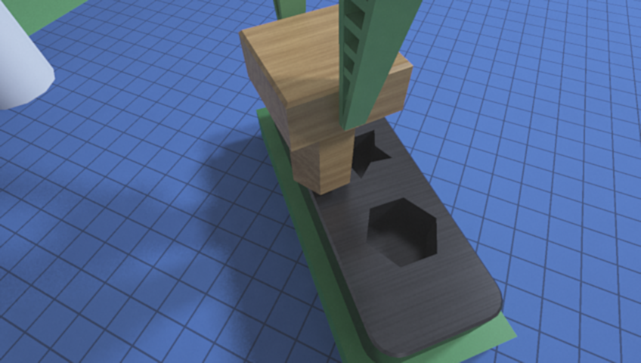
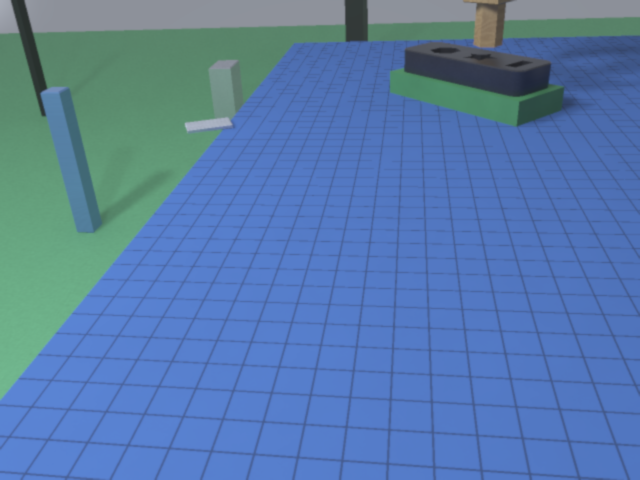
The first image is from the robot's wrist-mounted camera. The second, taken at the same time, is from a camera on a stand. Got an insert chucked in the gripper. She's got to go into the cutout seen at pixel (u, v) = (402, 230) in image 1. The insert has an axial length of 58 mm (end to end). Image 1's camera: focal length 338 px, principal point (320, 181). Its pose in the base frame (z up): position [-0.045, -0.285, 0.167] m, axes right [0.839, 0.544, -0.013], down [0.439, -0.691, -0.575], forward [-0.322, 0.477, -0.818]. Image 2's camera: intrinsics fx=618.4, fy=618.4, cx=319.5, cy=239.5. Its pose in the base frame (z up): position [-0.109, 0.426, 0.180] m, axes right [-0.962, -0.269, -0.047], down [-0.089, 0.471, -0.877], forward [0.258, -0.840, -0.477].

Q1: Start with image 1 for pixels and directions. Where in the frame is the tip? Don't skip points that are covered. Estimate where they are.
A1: (322, 168)
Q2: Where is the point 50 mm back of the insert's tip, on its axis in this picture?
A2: (321, 69)
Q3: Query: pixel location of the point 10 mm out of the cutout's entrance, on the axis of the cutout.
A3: (407, 217)
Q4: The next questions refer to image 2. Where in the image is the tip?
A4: (487, 44)
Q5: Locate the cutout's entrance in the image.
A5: (445, 50)
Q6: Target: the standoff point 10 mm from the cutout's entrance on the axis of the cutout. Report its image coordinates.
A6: (445, 40)
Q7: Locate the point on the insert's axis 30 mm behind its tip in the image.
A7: (490, 12)
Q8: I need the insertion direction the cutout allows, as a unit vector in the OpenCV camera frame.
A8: [0.05, 0.88, 0.48]
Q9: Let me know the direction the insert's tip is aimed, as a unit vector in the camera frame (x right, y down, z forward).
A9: [0.05, 0.88, 0.48]
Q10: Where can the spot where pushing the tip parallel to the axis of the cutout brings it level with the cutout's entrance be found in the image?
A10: (487, 51)
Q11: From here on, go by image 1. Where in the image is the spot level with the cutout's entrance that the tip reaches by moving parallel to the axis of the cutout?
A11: (322, 177)
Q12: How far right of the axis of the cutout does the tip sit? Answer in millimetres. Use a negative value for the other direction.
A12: -36.2
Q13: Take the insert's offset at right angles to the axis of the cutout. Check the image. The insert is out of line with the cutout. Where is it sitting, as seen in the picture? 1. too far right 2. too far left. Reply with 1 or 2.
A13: 2
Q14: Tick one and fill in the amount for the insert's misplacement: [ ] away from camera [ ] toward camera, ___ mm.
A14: Away from camera, 19.4 mm
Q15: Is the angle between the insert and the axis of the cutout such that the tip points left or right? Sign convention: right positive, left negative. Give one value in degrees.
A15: 0
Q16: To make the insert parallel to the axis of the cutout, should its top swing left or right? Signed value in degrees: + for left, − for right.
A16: 0
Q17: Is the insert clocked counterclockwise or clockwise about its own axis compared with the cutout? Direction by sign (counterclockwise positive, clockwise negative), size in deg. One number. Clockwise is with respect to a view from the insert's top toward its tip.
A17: 6
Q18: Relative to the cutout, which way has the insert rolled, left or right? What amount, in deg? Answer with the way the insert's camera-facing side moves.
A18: Right, 6°
